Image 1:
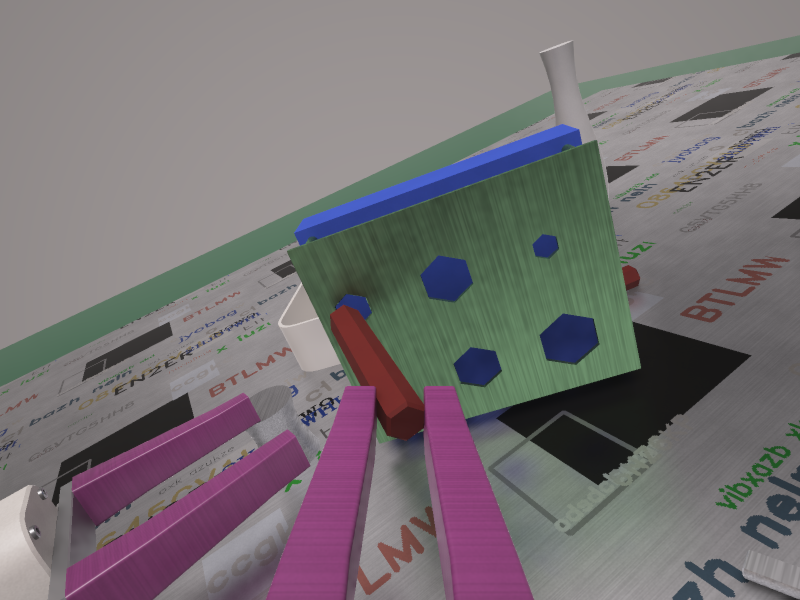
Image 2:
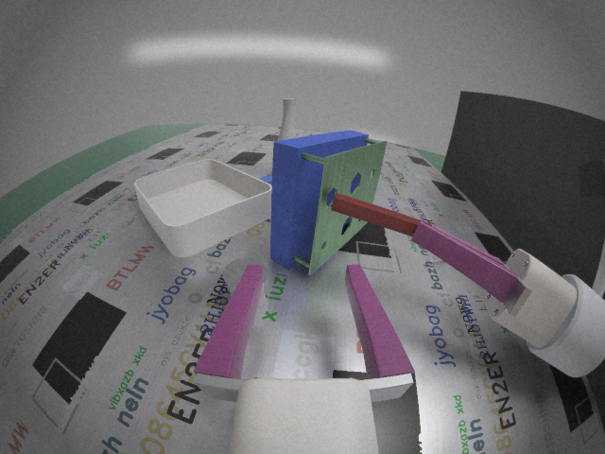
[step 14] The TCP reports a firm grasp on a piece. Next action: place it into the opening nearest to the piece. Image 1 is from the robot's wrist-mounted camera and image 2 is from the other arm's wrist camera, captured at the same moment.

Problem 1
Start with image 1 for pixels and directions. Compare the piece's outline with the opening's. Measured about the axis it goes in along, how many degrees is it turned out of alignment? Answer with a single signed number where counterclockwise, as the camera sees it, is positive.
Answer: -20 degrees
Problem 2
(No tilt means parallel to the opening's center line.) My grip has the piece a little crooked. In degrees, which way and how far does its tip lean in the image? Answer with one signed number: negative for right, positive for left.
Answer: 19°
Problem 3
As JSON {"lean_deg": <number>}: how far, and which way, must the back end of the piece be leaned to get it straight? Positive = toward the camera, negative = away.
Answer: {"lean_deg": -7}
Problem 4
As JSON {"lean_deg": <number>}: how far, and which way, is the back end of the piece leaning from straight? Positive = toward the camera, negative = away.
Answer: {"lean_deg": 7}
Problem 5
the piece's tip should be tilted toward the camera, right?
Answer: yes
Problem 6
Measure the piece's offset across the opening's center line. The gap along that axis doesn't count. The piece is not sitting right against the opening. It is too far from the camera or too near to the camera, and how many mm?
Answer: Too far from the camera, by 3.0 mm.
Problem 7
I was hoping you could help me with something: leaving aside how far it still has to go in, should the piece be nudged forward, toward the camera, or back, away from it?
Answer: forward
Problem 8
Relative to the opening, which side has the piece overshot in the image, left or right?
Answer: Left
